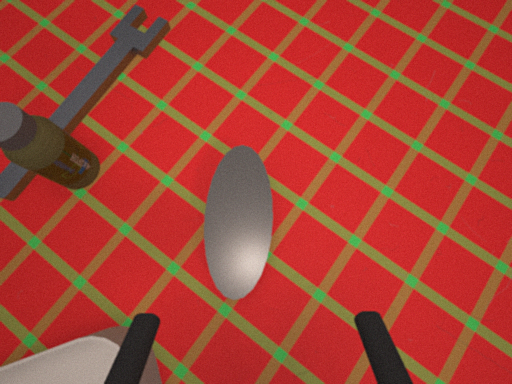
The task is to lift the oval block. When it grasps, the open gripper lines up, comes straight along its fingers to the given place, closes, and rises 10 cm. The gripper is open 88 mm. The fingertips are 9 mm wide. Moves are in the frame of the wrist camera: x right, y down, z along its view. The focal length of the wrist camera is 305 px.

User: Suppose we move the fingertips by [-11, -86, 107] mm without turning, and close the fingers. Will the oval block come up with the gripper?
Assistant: No
